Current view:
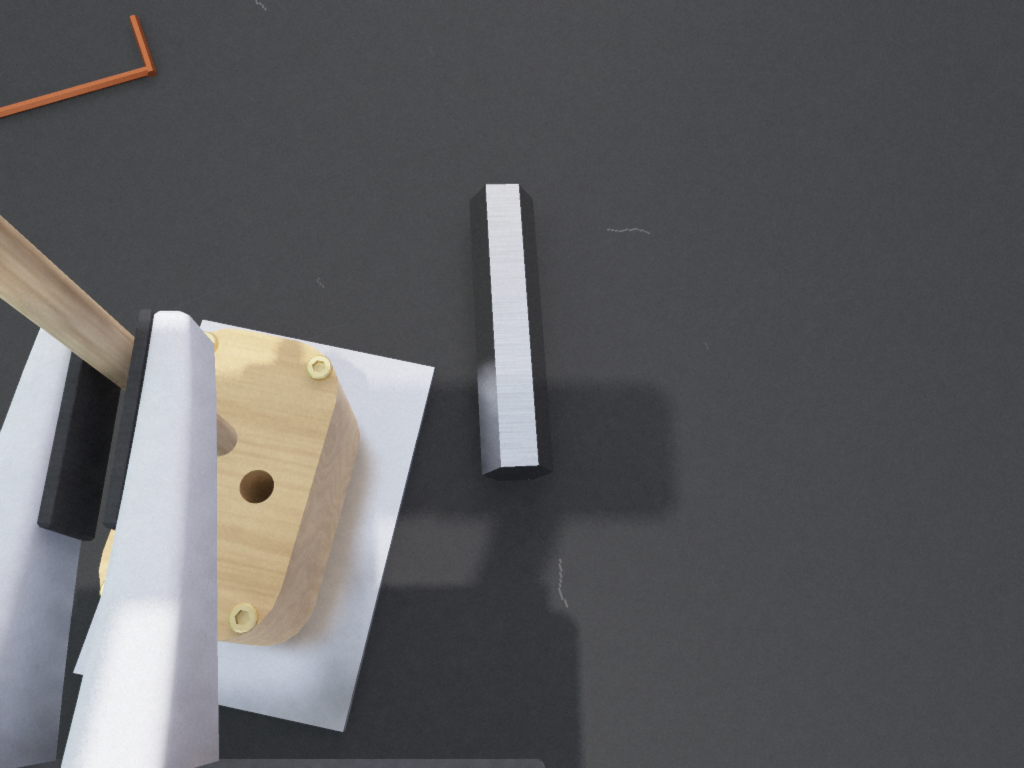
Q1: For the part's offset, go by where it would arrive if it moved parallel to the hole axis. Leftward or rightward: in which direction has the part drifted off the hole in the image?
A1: Rightward
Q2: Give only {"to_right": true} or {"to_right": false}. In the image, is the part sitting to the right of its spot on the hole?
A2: {"to_right": true}
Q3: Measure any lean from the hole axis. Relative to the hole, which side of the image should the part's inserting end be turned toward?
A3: Left
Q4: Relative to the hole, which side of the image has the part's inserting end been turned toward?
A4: Right
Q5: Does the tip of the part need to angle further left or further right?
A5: Further left
